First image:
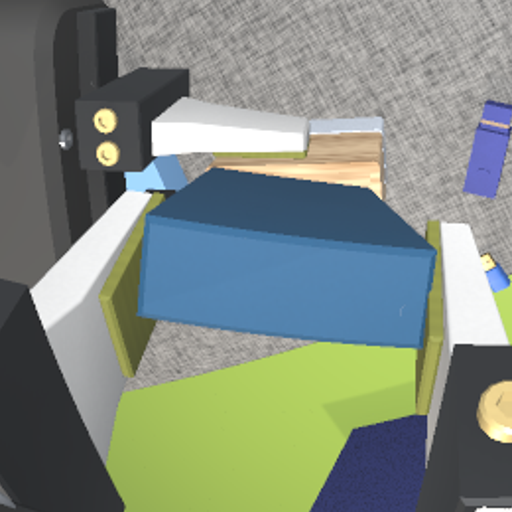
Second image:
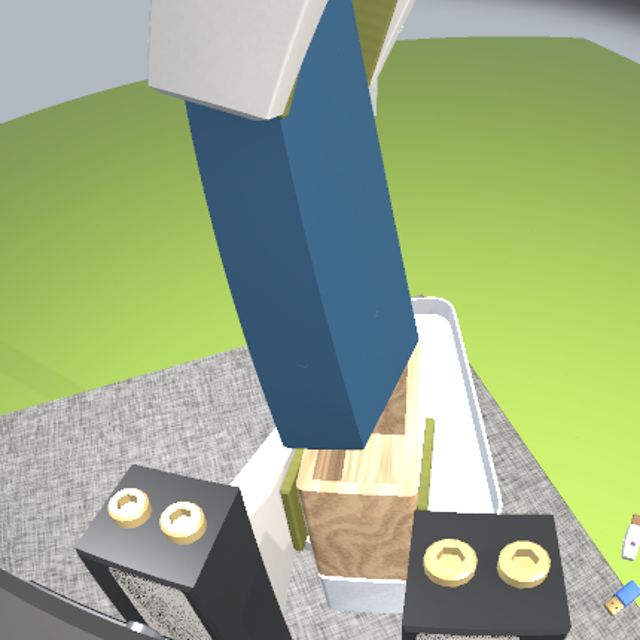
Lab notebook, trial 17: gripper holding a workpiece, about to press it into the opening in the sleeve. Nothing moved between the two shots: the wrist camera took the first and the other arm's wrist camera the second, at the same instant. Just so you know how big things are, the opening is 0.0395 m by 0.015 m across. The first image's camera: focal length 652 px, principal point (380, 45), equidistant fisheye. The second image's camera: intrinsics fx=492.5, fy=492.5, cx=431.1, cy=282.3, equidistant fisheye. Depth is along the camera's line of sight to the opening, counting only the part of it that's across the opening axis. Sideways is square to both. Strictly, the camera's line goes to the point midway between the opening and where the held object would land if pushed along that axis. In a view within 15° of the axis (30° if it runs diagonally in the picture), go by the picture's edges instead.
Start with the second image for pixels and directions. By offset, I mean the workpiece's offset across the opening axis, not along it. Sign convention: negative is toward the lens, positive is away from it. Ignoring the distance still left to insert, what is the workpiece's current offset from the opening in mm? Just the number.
-0.8

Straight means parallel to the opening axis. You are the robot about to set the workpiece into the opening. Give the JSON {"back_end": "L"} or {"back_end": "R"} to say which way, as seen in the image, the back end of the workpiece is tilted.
{"back_end": "L"}

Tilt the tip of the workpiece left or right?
Left

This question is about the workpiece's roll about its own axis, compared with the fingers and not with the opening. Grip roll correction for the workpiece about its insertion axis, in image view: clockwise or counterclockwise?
counterclockwise

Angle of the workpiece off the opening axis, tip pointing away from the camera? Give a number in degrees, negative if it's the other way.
-12

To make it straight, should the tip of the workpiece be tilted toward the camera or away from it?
The tip should be tilted 12° away from the camera.

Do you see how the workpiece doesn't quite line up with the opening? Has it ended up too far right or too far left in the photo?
It's ended up too far left.

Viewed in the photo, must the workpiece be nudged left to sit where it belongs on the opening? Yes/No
No

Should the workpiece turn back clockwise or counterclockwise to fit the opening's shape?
counterclockwise
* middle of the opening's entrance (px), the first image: (293, 202)
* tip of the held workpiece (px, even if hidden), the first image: (287, 205)
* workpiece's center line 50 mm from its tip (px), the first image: (286, 246)
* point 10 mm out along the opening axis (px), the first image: (287, 217)
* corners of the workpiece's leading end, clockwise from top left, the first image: (216, 170), (363, 190), (357, 237), (210, 219)
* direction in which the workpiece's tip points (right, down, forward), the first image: [-0.14, 0.10, 0.99]
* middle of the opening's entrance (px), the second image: (367, 403)
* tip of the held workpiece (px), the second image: (362, 390)
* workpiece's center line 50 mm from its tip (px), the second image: (296, 117)
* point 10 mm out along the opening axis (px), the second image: (365, 362)
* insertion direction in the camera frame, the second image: [-0.04, 0.89, 0.46]
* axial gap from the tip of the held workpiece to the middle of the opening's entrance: 4.0 mm
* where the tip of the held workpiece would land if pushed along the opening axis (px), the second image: (362, 406)
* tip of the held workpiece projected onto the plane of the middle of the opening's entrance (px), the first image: (289, 199)

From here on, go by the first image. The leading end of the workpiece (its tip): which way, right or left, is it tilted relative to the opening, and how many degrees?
Left, 3°
